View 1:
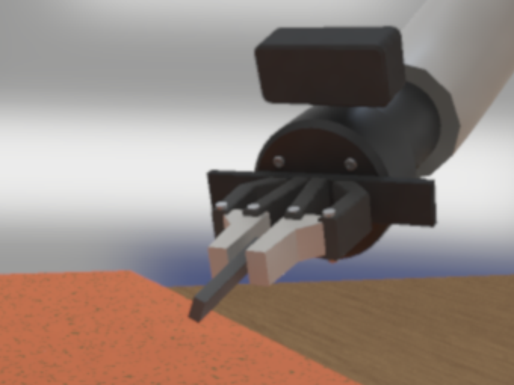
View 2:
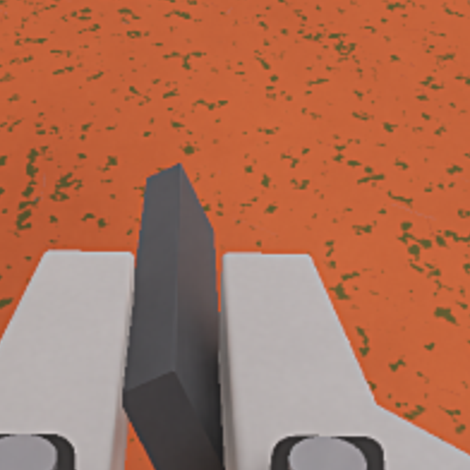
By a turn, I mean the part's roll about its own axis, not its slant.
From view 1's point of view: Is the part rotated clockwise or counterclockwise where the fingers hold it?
Clockwise
